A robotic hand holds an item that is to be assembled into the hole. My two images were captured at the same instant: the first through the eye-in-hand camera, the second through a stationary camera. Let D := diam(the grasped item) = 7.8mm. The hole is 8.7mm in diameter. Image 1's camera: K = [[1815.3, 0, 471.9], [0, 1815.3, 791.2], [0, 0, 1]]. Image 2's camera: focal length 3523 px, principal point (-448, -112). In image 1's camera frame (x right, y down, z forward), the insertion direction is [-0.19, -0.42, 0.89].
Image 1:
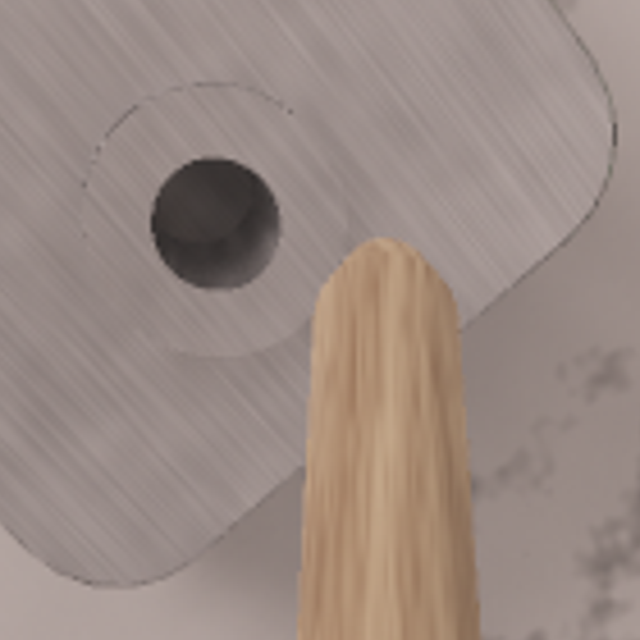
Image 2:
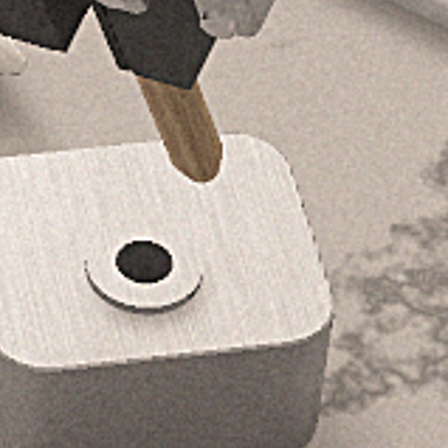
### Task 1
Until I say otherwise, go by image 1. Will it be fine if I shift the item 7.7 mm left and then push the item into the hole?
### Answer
No. Tilt the item's tail end 8° right and 17° up in the image, pivoting on its tip. Then make that move, and push it straight in.

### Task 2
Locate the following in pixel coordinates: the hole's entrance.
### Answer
(216, 225)

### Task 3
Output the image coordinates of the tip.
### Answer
(386, 281)

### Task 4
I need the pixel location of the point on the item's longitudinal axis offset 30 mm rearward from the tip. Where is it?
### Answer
(389, 603)

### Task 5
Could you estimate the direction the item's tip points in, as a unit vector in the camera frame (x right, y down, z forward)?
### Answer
[-0.04, -0.67, 0.74]

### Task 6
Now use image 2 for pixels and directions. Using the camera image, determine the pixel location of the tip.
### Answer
(202, 168)

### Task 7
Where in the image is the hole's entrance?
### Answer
(144, 262)

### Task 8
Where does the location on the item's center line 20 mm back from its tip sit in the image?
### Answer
(174, 99)

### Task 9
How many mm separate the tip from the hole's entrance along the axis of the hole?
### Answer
25.7 mm

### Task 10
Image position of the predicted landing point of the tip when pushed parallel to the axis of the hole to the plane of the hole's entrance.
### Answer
(191, 280)

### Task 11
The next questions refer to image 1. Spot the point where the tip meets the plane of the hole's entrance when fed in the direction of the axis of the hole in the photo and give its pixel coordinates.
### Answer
(329, 216)
